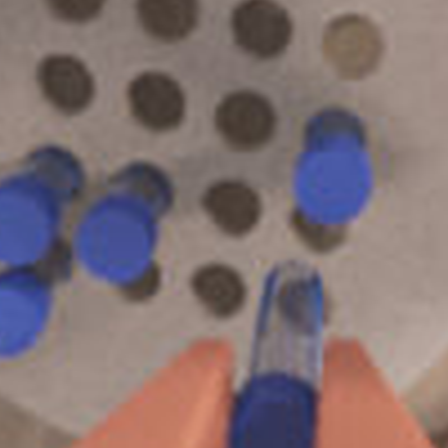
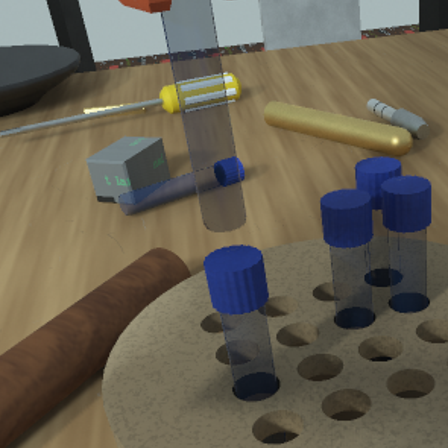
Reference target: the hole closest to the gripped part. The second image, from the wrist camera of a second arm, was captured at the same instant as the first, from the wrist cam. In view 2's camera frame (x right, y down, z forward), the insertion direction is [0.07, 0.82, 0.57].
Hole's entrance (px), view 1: [318, 225]
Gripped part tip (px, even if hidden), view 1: [293, 287]
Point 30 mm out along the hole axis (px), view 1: [313, 289]
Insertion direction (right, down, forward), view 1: [0.00, -0.41, 0.91]
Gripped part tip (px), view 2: [225, 223]
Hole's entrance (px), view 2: [237, 351]
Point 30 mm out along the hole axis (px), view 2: [211, 218]
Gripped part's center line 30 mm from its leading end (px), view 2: [194, 55]
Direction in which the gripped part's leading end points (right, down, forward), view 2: [0.07, 0.82, 0.57]
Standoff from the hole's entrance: 28.1 mm
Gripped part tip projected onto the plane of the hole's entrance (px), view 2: [248, 346]
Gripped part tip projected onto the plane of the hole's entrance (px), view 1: [300, 227]
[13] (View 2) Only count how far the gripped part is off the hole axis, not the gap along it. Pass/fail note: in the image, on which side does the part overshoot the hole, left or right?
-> Right
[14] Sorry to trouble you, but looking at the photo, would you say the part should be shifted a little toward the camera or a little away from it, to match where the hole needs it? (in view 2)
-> toward
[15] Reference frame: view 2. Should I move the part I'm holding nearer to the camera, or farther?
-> I should move it nearer.
